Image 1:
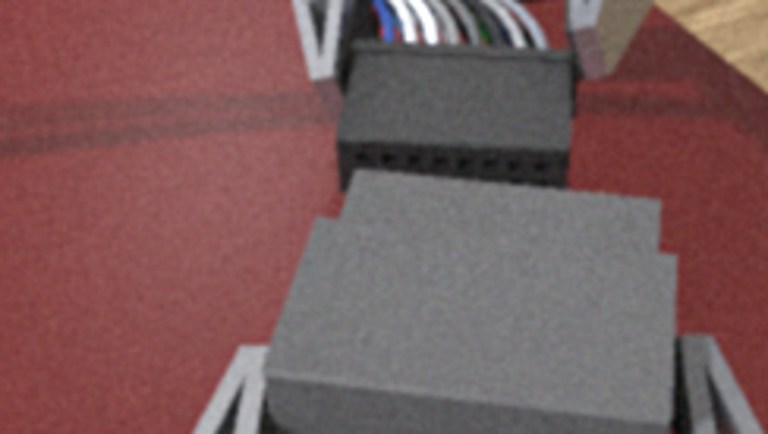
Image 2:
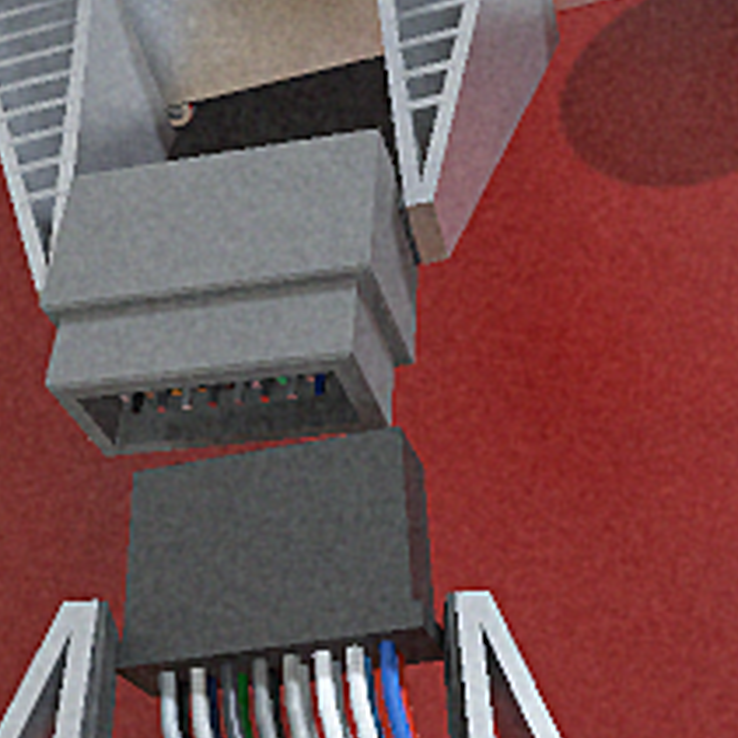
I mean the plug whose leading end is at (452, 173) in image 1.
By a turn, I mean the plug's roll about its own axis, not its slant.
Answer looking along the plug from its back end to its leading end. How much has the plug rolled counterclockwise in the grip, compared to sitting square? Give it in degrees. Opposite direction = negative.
16.8

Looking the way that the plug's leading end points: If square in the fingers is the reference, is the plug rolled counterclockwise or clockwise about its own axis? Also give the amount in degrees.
Counterclockwise, 16.8°

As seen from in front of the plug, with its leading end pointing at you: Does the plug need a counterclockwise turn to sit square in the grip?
Yes

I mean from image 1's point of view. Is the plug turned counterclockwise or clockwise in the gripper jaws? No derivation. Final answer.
Clockwise

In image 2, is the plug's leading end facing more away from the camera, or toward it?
Away
